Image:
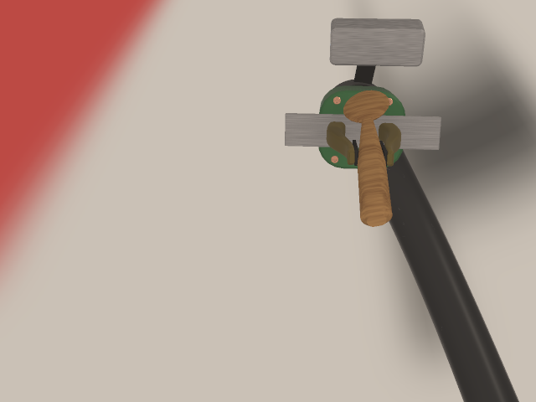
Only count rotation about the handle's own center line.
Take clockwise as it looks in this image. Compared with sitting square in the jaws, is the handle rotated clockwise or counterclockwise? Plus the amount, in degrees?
Counterclockwise, 14.4°
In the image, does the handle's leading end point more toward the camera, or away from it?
Toward
